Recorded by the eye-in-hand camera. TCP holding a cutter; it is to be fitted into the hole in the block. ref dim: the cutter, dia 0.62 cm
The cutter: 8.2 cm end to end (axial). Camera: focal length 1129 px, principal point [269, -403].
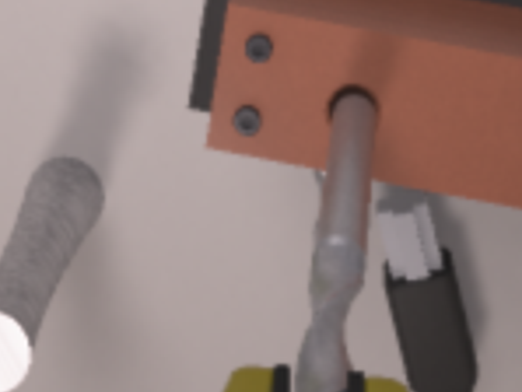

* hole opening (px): [353, 112]
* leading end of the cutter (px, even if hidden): [354, 114]
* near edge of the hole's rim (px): [352, 87]
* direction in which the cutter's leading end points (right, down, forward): [0.13, -0.01, 0.99]
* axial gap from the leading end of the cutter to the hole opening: 0.3 mm
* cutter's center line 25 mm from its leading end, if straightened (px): [356, 204]
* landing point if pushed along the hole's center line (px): [354, 113]
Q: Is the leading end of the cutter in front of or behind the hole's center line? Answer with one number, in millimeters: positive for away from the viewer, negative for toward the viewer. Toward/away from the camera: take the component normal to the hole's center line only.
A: 0.2
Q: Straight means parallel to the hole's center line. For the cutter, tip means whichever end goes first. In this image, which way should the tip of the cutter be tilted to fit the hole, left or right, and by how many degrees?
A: Left, 3 degrees
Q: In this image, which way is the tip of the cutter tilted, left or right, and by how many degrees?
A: Right, 3 degrees
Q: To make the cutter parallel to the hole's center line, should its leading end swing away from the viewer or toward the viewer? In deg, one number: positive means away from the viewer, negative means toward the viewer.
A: 1
